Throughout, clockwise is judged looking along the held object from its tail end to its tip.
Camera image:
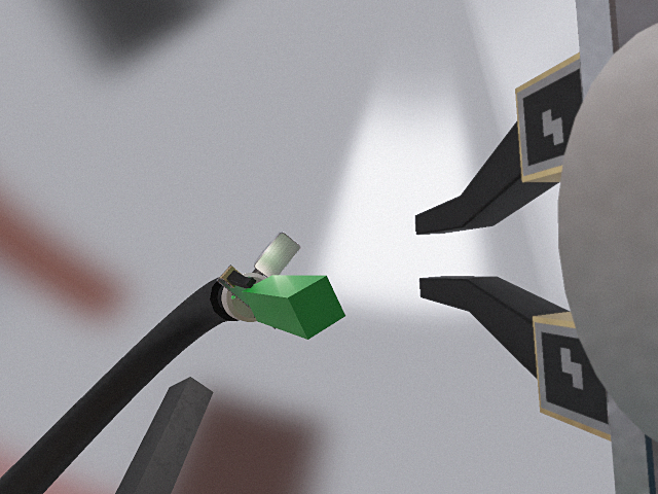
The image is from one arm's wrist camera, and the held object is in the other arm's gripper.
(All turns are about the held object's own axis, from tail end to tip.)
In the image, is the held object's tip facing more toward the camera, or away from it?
toward

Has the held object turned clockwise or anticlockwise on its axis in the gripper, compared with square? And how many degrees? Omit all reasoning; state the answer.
22° anticlockwise

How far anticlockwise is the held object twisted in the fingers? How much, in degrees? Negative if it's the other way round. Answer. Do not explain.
22
